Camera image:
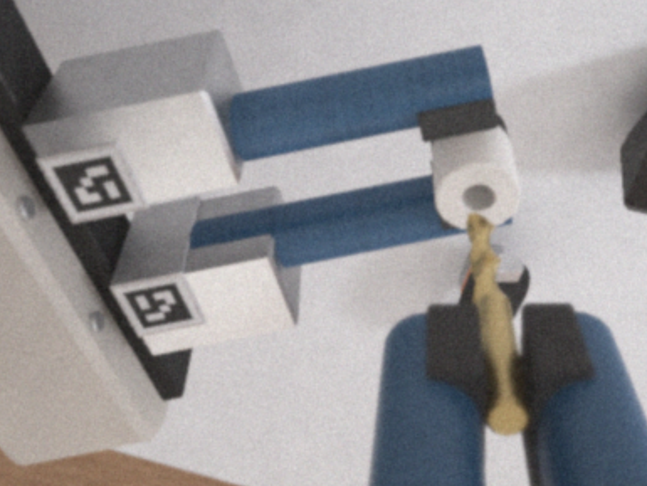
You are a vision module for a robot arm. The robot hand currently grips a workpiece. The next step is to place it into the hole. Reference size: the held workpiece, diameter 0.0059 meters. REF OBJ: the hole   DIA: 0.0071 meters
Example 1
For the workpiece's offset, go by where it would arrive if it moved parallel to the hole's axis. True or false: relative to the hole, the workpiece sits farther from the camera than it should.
True

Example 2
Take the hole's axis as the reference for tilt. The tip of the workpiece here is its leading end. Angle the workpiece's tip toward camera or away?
toward

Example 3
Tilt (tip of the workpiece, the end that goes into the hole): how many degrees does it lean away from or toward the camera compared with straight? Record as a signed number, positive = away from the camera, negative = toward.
17°

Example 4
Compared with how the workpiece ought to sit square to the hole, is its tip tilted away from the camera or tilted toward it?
Away from the camera
